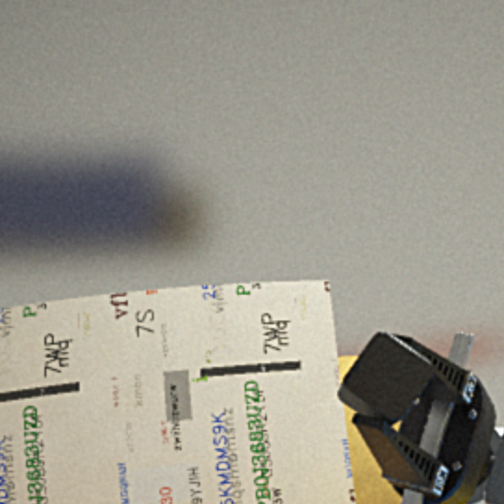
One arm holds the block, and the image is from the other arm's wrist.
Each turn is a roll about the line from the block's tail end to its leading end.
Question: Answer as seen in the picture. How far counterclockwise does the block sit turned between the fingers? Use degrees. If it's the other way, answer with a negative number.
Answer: -16
